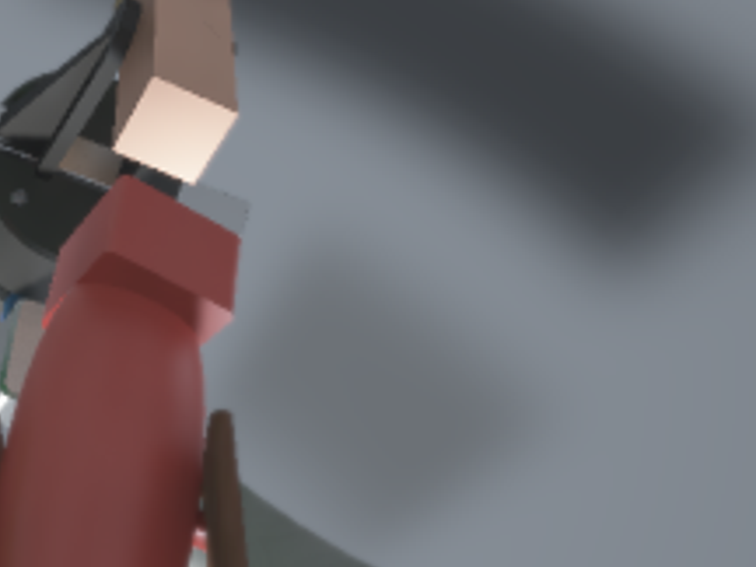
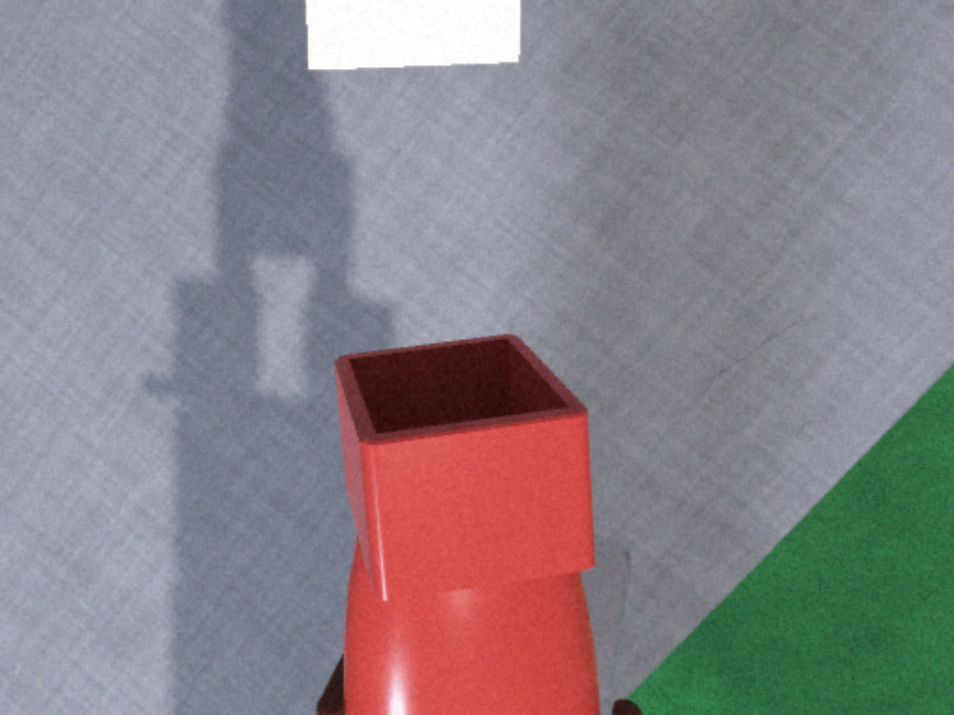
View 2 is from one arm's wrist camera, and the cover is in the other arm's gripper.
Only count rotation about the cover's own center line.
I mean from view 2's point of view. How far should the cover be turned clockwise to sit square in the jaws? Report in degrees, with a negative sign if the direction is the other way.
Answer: +29
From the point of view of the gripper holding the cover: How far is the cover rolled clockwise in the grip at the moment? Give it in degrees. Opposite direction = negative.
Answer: +29
